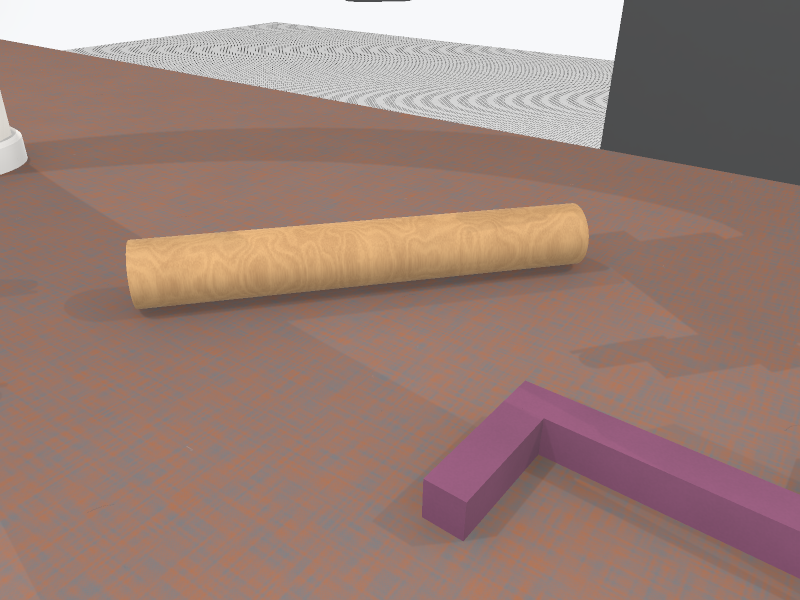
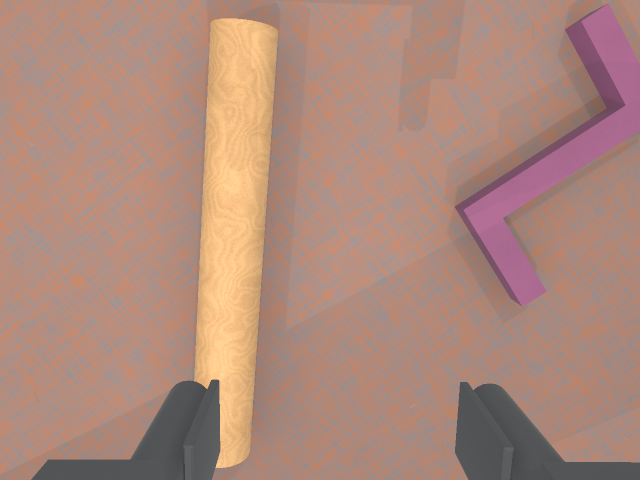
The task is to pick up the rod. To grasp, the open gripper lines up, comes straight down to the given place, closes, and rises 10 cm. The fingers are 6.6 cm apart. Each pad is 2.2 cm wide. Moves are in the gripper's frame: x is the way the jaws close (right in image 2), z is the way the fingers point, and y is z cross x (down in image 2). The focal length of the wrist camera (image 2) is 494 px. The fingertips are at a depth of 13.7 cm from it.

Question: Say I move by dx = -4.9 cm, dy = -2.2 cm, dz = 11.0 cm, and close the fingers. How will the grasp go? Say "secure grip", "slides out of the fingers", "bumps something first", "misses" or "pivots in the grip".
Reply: slides out of the fingers
